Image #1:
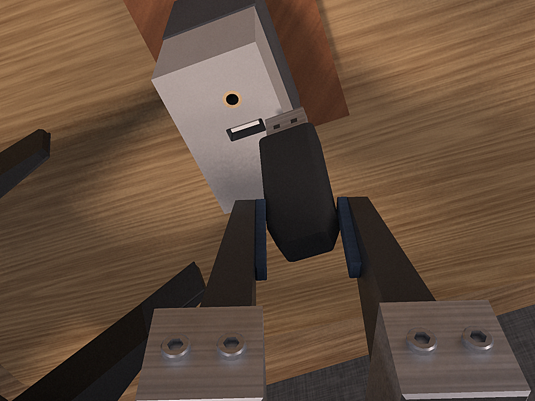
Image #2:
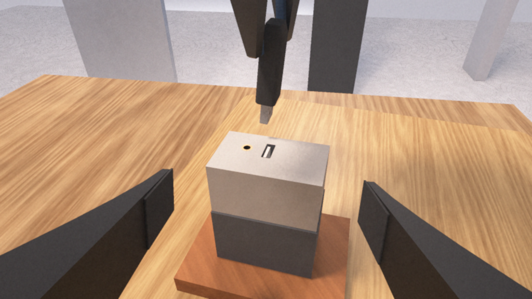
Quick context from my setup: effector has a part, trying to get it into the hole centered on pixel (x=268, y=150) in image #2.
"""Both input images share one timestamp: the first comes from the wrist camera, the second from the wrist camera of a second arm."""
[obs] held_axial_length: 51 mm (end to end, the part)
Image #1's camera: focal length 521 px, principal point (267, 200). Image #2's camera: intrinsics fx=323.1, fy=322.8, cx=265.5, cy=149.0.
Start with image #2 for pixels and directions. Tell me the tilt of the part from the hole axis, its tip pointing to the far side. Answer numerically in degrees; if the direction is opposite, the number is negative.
1.0
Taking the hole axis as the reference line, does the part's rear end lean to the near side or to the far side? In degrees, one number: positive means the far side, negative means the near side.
-1.0
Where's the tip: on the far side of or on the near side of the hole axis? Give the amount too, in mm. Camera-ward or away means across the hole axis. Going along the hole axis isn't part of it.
Far side, 16 mm
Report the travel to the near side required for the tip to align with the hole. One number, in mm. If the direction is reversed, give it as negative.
16
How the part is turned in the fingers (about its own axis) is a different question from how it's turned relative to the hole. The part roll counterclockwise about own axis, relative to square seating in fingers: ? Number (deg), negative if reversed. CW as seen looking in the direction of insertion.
19.2
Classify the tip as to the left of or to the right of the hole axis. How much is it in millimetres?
Left, 1 mm
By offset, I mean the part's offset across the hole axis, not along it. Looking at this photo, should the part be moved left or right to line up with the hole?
It should be moved right.
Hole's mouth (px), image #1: (246, 130)
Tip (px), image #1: (285, 118)
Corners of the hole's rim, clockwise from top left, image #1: (225, 129), (261, 117), (266, 130), (231, 141)
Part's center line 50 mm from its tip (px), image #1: (306, 243)
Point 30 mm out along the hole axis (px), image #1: (246, 185)
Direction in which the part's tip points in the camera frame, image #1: [-0.07, -0.69, 0.72]
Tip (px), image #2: (266, 118)
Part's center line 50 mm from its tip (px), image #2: (275, 24)
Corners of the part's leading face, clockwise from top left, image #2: (264, 112), (272, 114), (267, 125), (259, 123)
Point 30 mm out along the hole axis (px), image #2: (268, 99)
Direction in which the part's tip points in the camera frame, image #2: [-0.09, 0.80, 0.59]
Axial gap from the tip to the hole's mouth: 10 mm
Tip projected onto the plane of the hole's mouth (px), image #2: (266, 134)
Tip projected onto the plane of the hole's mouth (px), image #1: (284, 101)
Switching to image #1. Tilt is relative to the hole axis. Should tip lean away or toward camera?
away
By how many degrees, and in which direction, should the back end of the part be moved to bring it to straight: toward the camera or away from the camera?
4.9°, toward the camera
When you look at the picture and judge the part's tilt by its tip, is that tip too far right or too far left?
The tip is too far left.
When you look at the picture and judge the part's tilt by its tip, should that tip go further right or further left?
The tip should go further right.
